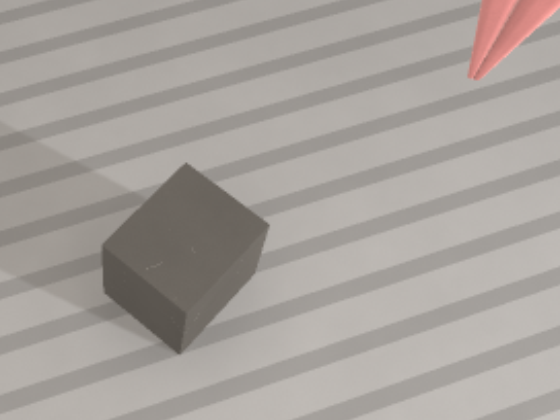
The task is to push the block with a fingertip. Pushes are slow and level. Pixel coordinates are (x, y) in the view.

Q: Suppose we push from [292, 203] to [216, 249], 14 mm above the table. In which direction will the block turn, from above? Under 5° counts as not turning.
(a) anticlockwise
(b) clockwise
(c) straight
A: c
